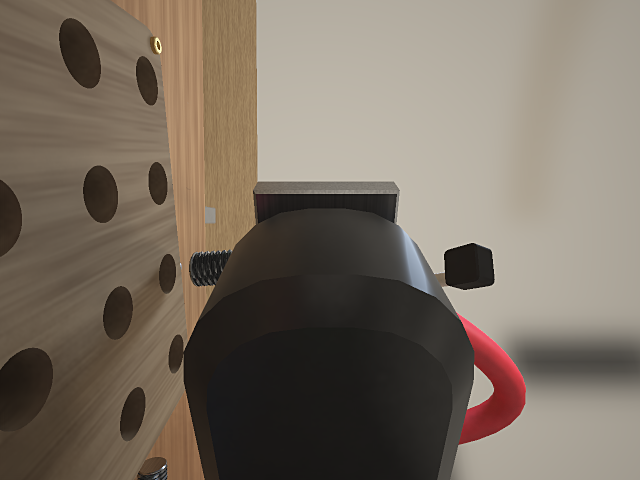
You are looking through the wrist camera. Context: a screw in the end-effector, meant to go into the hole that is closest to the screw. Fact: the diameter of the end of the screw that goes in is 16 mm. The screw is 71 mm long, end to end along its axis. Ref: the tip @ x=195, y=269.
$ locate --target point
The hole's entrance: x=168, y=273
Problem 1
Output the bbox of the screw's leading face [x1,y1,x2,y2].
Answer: [189, 253, 201, 285]
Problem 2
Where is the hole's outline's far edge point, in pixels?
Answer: x=176, y=273
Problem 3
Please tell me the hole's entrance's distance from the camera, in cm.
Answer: 17.1 cm
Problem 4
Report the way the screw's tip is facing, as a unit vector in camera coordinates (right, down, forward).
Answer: [-1.00, 0.07, 0.04]
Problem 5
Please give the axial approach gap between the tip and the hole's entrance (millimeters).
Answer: 11.0
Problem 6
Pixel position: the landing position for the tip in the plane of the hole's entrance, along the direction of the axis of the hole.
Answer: x=171, y=269
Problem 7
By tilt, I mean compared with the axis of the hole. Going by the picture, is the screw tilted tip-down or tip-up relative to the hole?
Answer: tip-down
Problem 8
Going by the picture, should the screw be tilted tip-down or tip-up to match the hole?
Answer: tip-up
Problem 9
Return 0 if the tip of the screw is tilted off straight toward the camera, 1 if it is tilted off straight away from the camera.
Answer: 1
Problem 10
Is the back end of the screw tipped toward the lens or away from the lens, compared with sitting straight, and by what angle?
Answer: Toward the lens, 3°
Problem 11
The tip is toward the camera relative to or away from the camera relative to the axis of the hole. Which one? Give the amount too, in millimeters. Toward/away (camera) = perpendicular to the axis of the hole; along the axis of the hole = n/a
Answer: 3.1 mm away
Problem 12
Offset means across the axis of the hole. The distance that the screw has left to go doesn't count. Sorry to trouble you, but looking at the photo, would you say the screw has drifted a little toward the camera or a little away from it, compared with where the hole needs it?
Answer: away
